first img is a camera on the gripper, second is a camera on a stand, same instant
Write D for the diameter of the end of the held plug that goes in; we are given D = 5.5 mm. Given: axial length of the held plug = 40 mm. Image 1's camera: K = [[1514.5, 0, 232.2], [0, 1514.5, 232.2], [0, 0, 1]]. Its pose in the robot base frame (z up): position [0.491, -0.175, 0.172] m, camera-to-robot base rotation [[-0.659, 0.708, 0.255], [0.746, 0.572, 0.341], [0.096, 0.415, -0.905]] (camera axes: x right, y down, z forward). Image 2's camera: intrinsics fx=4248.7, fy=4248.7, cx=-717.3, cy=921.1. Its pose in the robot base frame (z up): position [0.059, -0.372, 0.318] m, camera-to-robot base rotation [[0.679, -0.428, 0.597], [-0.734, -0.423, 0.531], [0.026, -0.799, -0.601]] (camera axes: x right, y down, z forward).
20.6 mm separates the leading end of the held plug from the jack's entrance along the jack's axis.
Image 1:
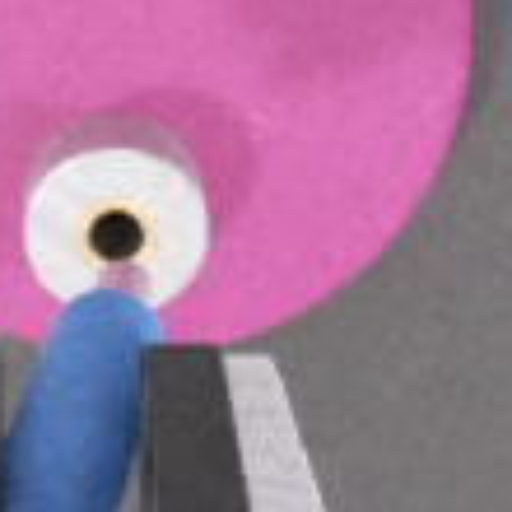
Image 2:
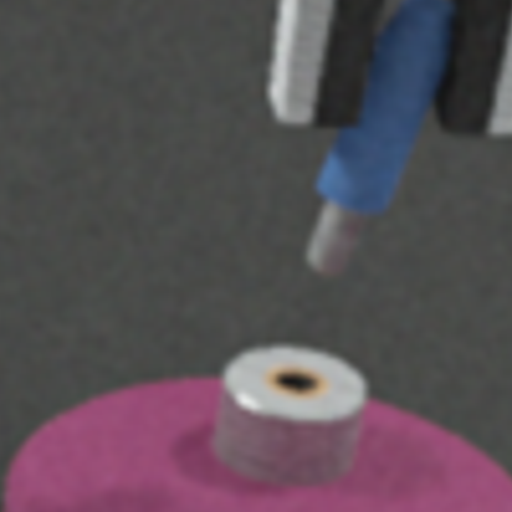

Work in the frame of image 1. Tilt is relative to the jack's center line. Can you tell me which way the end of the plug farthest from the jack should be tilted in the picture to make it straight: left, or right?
Right
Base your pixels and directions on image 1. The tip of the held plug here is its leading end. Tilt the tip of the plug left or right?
Left
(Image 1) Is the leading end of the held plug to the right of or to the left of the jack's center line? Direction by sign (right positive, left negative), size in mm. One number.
0.7
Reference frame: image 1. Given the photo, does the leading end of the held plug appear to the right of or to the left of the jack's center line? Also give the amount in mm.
right, 0.7 mm
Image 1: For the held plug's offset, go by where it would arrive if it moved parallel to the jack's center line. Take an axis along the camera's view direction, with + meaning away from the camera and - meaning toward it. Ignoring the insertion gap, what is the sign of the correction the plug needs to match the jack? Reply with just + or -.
+
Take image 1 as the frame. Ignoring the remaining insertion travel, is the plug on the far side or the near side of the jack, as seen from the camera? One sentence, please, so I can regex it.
It is on the near side.
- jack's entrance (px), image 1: (116, 236)
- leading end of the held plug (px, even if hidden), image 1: (126, 282)
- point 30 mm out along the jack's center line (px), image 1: (125, 378)
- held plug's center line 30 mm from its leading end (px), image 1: (66, 459)
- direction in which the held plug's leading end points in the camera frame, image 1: [0.08, -0.41, 0.91]
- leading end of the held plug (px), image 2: (323, 266)
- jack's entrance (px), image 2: (296, 382)
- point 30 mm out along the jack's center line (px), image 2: (334, 187)
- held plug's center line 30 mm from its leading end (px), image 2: (404, 68)
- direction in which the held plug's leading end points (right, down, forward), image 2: [-0.20, 0.78, 0.60]
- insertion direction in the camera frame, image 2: [-0.03, 0.80, 0.60]
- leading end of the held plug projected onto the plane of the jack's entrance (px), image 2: (298, 399)
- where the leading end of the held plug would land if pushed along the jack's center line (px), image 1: (120, 194)
